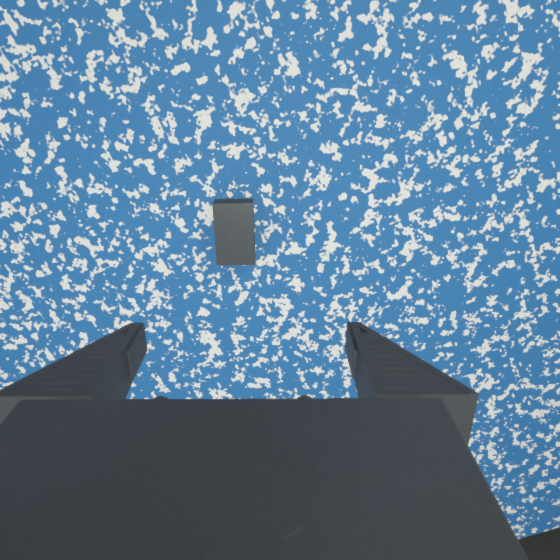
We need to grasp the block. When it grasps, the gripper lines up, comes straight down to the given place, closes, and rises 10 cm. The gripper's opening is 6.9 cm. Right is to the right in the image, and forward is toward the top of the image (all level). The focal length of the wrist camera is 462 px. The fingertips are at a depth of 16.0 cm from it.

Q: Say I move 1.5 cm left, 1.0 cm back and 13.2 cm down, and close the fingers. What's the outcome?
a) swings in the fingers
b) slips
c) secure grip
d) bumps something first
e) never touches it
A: c

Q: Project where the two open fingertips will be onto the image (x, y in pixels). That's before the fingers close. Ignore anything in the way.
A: [178, 243] and [290, 242]

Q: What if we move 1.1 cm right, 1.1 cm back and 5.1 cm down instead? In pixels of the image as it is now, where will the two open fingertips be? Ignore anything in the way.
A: [202, 300] and [353, 300]

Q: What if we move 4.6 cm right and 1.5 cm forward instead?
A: [279, 296] and [486, 295]

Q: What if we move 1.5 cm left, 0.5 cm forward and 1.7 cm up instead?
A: [81, 351] and [306, 350]

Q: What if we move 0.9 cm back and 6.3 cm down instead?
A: [181, 286] and [326, 285]
